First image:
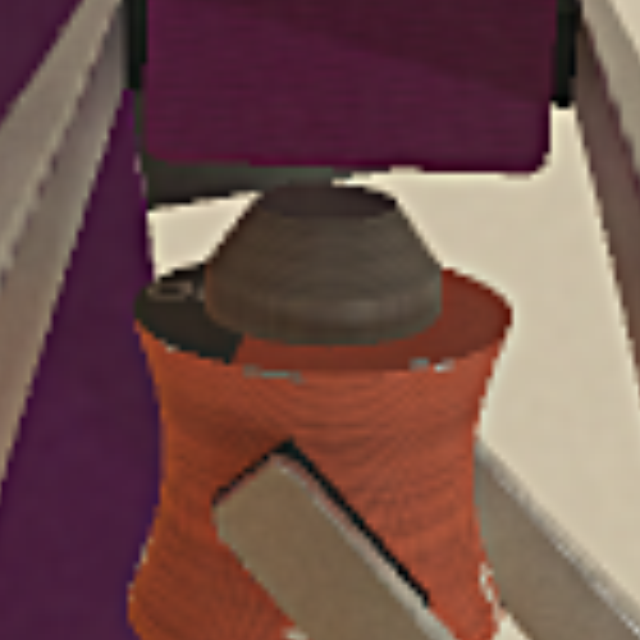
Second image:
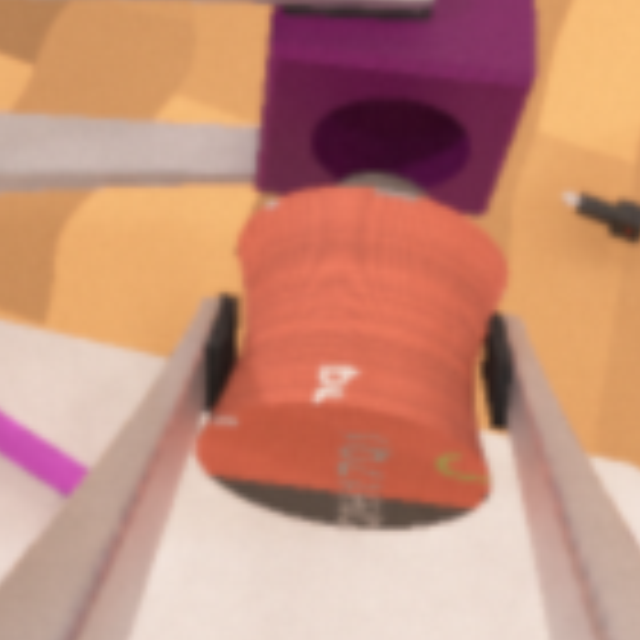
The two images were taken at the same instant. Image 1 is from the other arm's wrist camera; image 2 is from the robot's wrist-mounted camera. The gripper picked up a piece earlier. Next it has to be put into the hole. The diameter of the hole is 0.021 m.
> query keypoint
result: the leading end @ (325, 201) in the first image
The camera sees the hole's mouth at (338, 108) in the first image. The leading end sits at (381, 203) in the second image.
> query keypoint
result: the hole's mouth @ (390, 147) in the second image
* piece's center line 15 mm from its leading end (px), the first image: (321, 366)
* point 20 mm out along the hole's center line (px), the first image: (330, 322)
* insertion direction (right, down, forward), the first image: [0.04, -0.98, -0.18]
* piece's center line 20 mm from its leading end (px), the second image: (361, 341)
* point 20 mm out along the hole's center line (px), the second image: (385, 280)
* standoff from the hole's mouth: 8.3 mm
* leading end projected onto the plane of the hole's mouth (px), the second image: (383, 150)
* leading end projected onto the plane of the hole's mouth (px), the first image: (329, 110)

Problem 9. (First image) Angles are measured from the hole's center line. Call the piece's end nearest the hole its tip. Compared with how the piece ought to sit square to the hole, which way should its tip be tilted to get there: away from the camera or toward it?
Toward it

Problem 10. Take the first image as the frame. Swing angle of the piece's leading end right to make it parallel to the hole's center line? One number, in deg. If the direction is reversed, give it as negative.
0.4

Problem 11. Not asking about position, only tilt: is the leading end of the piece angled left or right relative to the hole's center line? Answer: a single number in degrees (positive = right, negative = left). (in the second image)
4.6

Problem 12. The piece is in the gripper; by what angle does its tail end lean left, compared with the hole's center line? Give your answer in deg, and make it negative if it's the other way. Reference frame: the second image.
4.6
